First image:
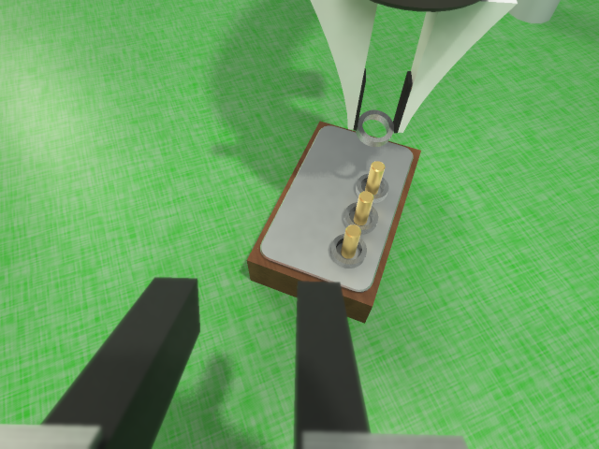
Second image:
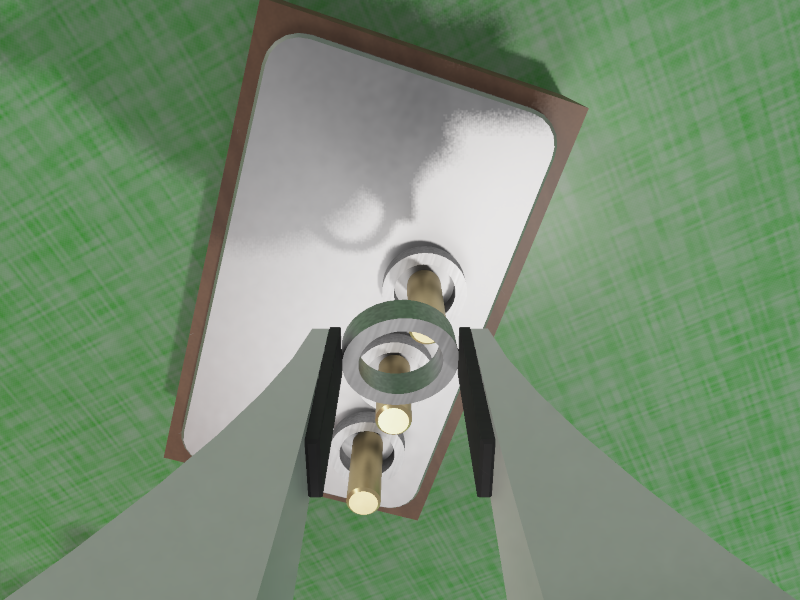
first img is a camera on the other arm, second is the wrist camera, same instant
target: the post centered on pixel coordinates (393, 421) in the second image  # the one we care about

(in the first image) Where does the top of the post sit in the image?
x=366, y=196
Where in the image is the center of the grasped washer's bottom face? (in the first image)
x=373, y=131
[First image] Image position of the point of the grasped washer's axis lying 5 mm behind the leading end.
x=375, y=126
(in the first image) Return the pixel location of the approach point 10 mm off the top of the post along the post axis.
x=369, y=186
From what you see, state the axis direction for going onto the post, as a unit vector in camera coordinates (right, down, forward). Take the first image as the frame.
[-0.02, 0.54, 0.84]
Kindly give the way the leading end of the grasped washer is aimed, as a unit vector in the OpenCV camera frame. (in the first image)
[-0.09, 0.31, 0.95]
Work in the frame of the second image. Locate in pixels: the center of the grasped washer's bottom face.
x=398, y=343
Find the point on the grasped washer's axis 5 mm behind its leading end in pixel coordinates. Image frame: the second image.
x=400, y=361
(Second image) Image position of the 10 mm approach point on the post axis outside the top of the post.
x=393, y=445
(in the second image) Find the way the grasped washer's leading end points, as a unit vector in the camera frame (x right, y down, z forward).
[-0.08, -0.61, 0.79]
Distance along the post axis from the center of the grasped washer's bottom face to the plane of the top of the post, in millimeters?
22 mm
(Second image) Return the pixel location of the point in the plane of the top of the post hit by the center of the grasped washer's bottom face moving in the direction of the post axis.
x=398, y=298
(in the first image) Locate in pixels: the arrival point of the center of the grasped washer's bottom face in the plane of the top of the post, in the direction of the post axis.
x=367, y=156
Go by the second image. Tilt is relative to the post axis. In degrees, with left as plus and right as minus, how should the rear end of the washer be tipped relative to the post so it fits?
+5°
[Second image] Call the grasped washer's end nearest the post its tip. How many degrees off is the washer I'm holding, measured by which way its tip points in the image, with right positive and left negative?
-5°
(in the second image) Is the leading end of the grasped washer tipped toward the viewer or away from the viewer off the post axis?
Toward
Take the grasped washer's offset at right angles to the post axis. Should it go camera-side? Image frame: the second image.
No.
